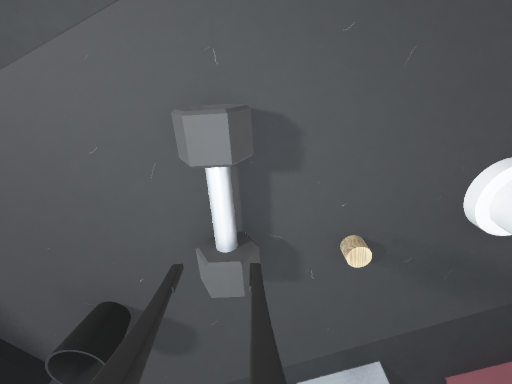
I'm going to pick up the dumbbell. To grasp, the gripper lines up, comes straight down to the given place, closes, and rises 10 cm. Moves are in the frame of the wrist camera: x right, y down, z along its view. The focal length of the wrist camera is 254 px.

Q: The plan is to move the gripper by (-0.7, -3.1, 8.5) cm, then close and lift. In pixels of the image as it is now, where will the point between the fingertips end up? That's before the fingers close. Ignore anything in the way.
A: (222, 210)

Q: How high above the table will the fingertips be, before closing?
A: 3.9 cm

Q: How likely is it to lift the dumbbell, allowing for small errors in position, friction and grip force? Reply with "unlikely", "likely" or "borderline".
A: unlikely

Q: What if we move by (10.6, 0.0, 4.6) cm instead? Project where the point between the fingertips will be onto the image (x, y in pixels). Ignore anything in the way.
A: (348, 249)

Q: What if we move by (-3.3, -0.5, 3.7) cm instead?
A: (182, 246)
